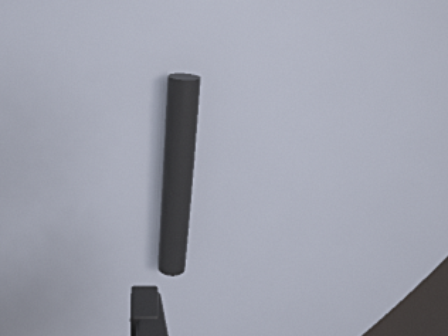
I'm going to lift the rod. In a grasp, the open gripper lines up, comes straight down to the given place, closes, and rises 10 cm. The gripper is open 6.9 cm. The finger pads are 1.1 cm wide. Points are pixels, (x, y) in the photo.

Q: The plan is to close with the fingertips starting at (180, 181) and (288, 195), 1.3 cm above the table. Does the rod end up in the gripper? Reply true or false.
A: false
